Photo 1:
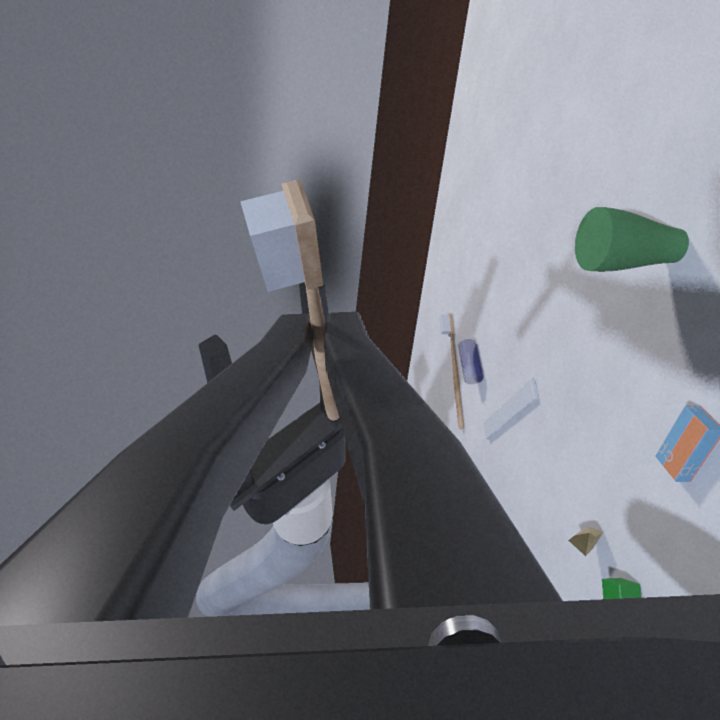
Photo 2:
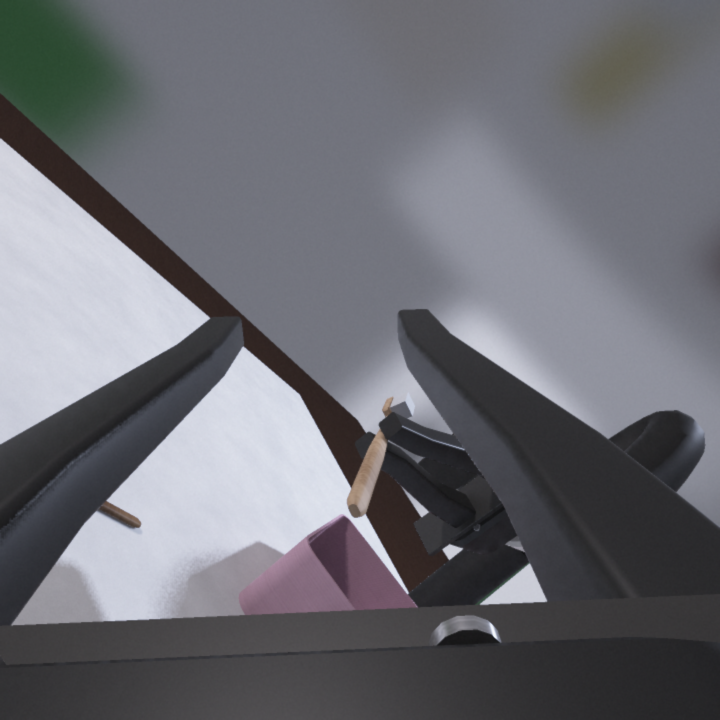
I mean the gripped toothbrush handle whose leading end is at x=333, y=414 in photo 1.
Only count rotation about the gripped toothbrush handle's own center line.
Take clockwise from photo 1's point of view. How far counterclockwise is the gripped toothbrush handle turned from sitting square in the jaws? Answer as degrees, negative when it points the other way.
15
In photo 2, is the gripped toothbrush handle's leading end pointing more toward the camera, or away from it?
Toward
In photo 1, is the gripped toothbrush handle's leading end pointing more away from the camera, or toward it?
Away
